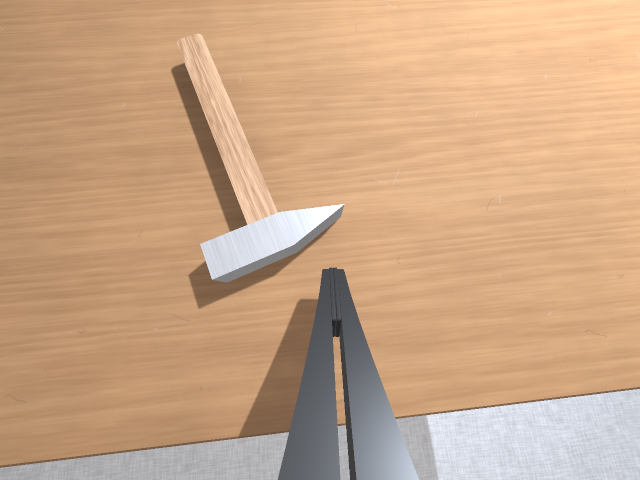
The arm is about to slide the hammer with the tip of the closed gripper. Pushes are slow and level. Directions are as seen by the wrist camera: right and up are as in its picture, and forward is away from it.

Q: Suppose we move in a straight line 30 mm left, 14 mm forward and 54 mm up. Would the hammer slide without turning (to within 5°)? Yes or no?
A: No
